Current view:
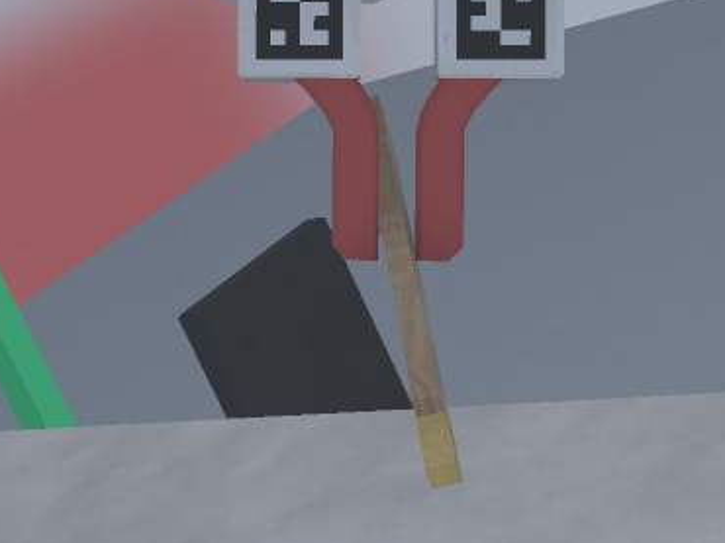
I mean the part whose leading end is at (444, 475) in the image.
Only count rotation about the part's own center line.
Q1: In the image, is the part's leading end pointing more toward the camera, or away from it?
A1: toward

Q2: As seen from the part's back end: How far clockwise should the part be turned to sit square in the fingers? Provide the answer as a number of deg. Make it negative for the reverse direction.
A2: -15.5

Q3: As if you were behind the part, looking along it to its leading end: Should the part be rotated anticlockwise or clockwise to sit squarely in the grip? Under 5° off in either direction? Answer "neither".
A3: anticlockwise
